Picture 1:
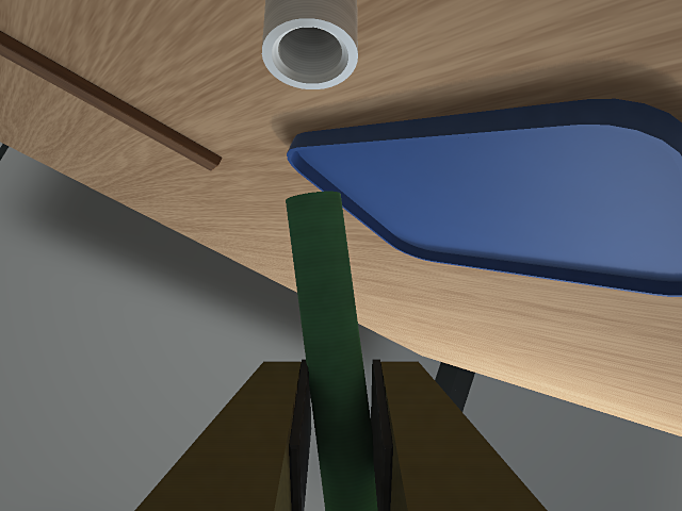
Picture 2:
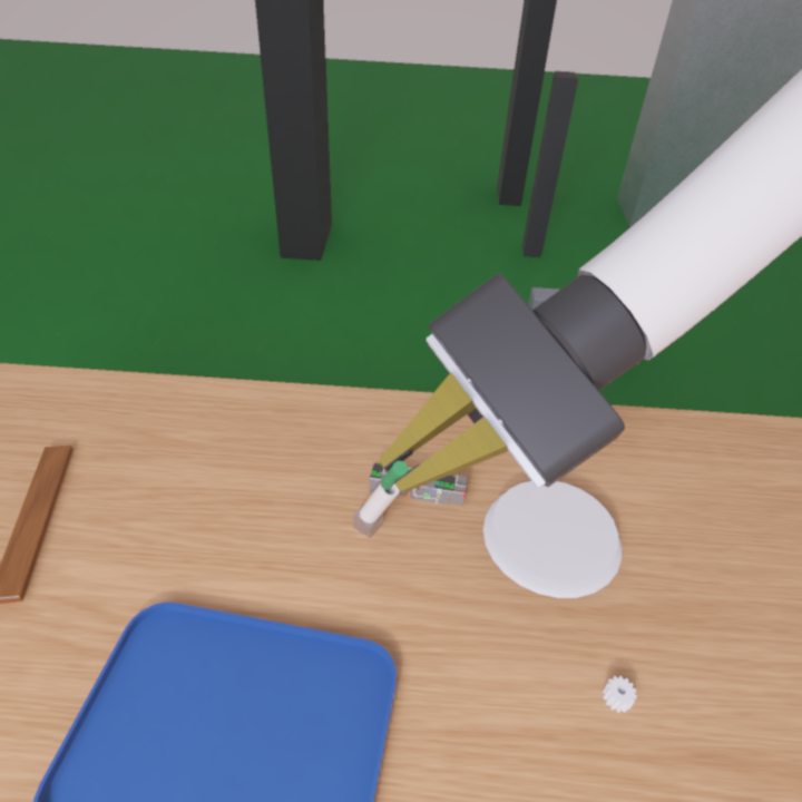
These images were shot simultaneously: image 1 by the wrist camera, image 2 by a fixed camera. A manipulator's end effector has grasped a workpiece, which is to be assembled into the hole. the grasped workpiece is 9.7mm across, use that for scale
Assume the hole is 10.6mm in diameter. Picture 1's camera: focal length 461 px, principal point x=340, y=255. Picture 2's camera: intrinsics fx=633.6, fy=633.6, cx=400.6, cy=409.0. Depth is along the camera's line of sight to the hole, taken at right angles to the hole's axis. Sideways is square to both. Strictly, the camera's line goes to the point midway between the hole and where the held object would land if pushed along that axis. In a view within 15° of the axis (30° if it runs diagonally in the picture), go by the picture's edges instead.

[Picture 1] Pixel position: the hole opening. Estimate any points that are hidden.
x=310, y=57
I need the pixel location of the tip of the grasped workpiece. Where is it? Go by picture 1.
x=313, y=197
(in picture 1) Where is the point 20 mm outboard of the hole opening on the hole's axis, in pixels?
x=307, y=163
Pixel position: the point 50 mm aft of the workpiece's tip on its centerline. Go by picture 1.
x=351, y=486
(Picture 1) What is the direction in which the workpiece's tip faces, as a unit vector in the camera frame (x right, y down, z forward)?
[-0.13, -0.99, 0.04]
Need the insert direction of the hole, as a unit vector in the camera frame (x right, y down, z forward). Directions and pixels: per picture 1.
[0.00, -0.94, 0.34]
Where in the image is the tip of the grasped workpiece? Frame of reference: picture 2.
x=386, y=483
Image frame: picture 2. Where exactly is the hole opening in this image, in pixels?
x=390, y=487
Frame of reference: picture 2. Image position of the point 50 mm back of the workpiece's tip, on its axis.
x=398, y=469
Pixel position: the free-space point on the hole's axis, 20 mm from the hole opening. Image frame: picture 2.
x=399, y=476
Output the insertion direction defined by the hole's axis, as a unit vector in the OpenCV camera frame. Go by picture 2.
[-0.35, 0.52, 0.78]
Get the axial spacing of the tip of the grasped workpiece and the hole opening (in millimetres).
19.6 mm
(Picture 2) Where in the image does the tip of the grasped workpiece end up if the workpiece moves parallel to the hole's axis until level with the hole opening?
x=378, y=494
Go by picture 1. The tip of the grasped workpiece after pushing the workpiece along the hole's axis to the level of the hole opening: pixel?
x=315, y=104
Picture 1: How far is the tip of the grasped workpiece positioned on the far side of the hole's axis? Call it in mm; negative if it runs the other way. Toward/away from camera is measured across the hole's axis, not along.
+11.9
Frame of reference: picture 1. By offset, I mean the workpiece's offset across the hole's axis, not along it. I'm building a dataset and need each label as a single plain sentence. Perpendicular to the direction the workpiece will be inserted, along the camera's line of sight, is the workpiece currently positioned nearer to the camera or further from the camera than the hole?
It is positioned further from the camera.
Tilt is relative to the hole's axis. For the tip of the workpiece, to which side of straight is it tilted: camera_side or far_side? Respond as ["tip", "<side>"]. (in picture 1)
["tip", "camera_side"]
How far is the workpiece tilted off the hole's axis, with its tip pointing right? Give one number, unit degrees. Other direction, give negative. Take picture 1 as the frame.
-8.8
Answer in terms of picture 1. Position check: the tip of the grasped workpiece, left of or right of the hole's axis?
right
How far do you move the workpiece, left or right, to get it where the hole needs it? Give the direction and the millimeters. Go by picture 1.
1.1 mm left
